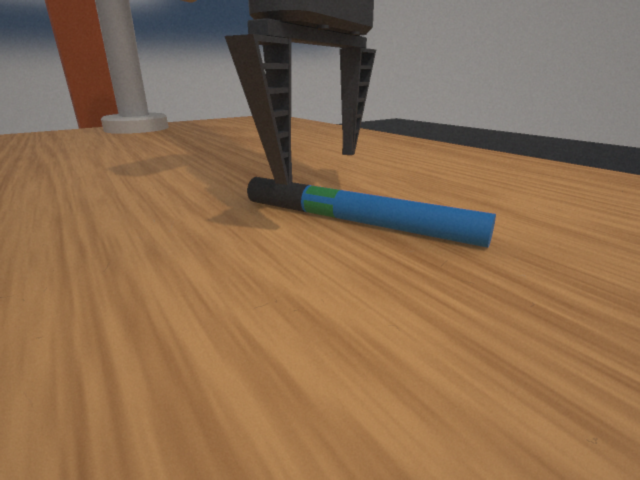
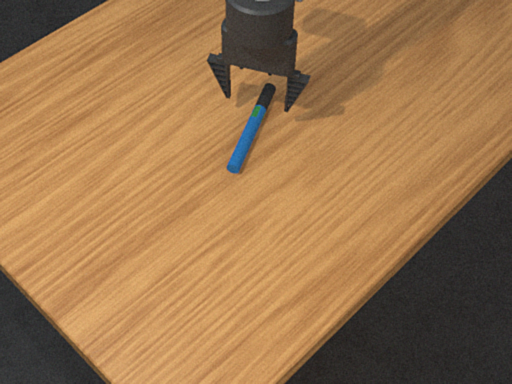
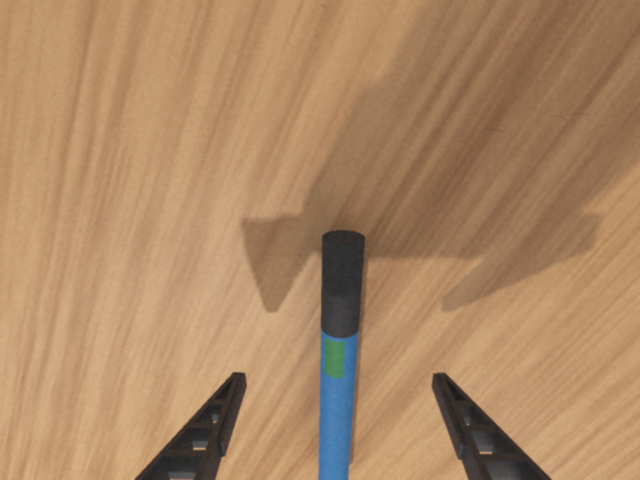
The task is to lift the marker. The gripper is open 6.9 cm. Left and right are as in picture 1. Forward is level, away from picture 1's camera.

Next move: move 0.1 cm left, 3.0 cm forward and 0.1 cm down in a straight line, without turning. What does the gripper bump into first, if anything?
Nothing
